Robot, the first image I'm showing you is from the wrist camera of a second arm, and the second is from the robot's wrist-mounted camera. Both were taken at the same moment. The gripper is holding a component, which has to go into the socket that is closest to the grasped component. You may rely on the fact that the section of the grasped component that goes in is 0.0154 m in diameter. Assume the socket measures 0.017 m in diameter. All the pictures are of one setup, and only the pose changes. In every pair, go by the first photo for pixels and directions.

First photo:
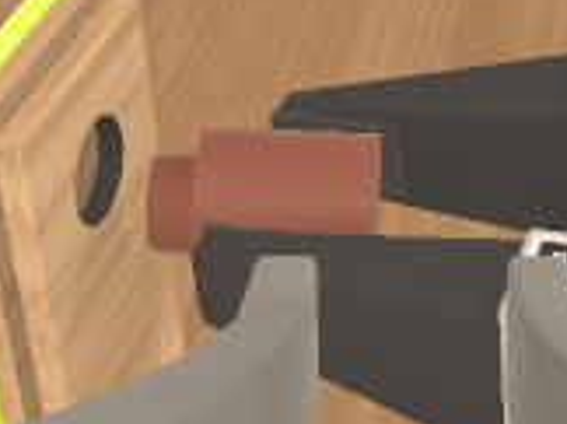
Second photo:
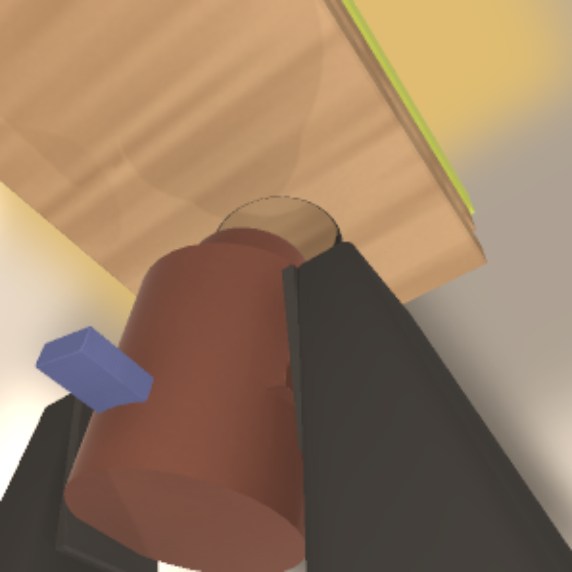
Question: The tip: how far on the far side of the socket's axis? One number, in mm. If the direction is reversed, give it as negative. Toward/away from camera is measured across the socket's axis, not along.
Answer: +3.7
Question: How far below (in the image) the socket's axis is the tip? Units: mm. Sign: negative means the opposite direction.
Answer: +3.6
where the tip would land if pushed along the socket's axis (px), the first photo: (105, 194)

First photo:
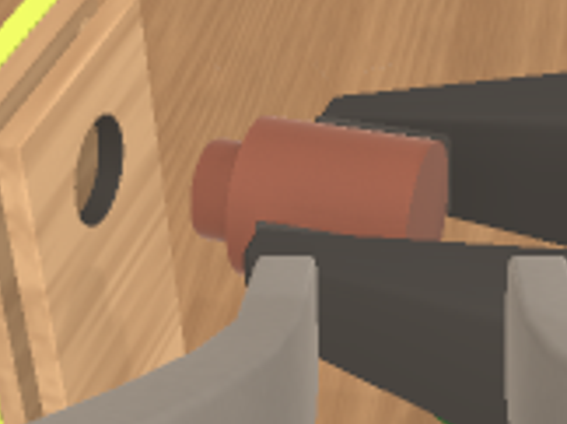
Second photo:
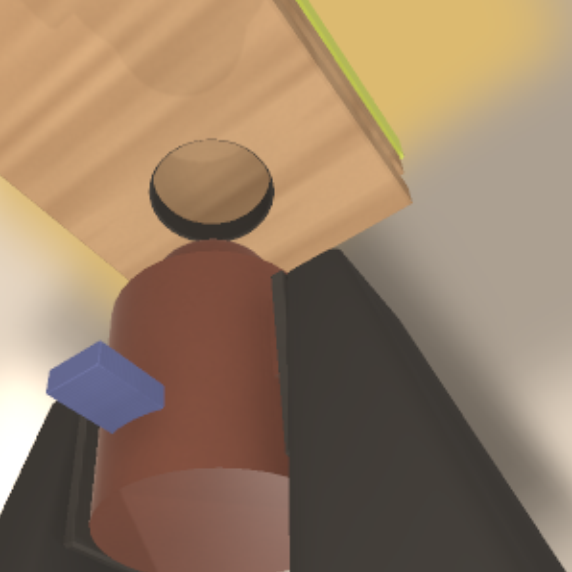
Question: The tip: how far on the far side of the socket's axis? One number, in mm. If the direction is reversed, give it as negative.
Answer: 0.0
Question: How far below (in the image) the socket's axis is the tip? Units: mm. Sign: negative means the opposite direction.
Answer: 0.0
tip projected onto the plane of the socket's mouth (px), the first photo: (99, 170)

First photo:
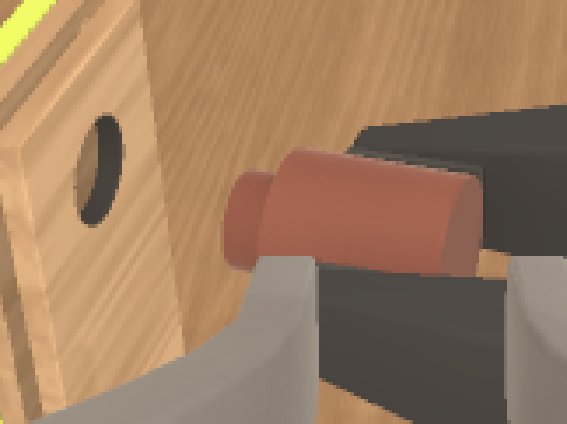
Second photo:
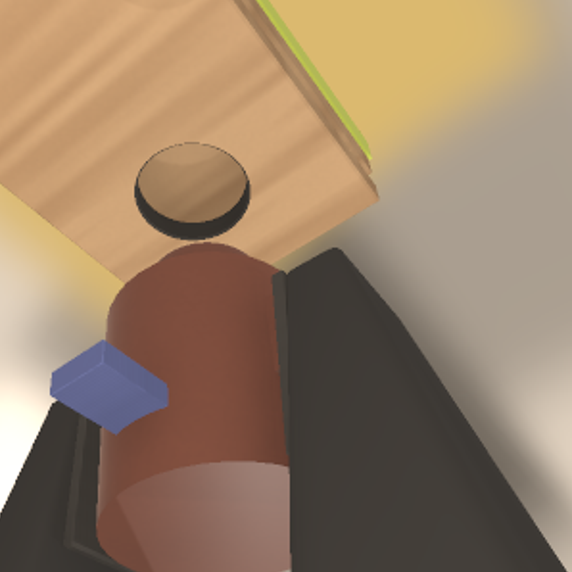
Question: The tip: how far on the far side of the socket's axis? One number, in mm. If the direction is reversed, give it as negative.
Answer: -1.3
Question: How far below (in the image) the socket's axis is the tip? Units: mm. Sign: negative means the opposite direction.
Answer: +3.8
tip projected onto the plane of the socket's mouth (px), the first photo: (92, 194)
